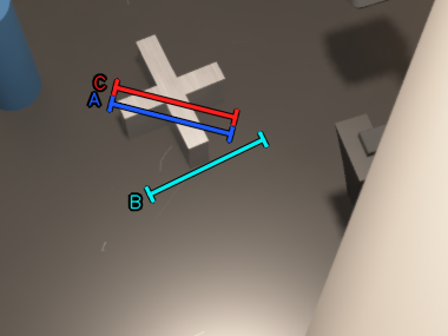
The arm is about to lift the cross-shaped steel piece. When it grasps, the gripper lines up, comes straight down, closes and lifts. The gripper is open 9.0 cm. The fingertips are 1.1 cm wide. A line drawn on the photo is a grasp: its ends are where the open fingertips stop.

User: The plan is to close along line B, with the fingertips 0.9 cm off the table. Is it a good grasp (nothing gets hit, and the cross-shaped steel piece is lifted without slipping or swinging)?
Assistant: No.
